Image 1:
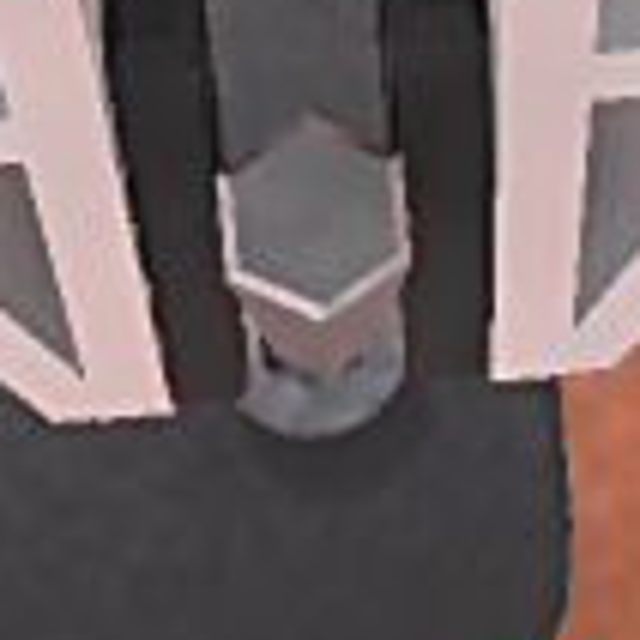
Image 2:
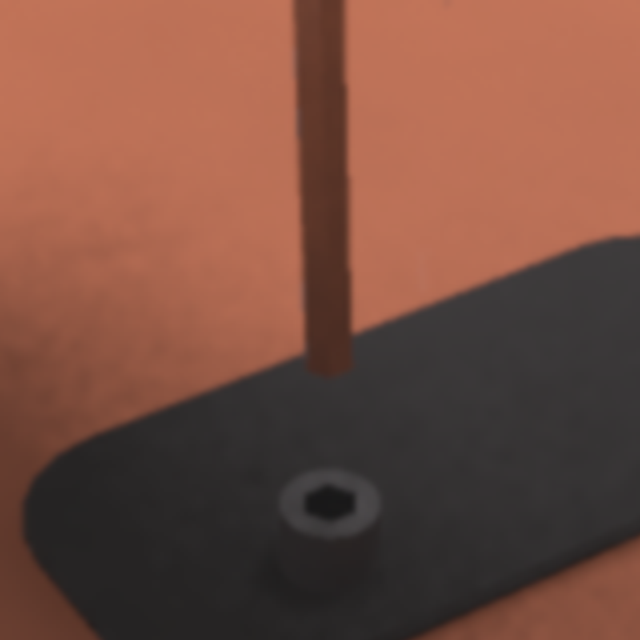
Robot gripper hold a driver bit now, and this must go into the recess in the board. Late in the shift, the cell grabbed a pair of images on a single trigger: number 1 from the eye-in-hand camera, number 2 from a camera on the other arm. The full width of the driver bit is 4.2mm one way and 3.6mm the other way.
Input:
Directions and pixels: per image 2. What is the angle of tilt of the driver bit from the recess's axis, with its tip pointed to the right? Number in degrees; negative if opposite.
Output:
2

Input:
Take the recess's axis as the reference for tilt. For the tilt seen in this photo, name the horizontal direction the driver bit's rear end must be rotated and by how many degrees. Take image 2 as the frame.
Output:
Right, 2°
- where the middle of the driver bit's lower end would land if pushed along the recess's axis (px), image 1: (324, 352)
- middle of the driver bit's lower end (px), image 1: (320, 321)

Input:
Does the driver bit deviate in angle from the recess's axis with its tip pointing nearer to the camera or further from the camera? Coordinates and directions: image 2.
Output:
further
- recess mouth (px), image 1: (310, 335)
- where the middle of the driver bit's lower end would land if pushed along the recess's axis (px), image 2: (325, 509)
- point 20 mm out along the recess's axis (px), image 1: (304, 288)
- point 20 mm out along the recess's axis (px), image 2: (335, 305)
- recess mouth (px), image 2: (330, 503)
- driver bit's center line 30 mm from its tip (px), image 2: (319, 41)
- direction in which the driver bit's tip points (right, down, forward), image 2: [0.00, 0.80, 0.59]
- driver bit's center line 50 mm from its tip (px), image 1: (315, 239)

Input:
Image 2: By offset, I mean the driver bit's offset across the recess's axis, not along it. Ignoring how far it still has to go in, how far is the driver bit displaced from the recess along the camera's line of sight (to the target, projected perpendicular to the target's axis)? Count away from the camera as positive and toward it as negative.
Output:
-0.8 mm

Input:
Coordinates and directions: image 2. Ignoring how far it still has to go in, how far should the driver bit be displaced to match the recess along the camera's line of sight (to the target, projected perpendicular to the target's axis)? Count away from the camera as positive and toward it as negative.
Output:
+0.8 mm
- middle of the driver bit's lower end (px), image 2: (328, 363)

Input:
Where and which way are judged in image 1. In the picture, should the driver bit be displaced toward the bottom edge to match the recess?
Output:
No

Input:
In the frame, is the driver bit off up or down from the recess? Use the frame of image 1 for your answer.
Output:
down

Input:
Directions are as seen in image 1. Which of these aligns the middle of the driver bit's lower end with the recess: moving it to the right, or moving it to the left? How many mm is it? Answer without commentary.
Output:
left, 0.5 mm
